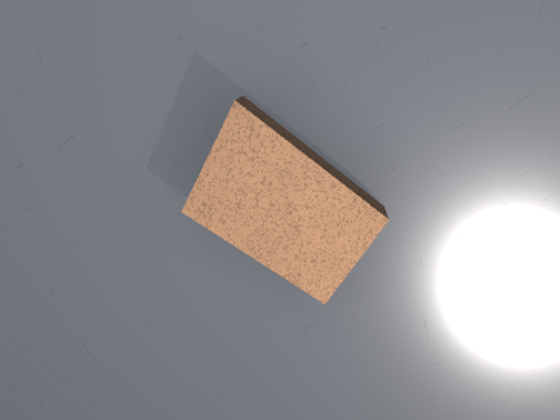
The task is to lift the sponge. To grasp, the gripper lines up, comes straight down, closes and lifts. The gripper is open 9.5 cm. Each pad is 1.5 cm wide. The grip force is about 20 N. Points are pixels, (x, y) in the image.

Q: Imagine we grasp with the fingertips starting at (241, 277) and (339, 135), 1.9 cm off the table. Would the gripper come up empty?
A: No
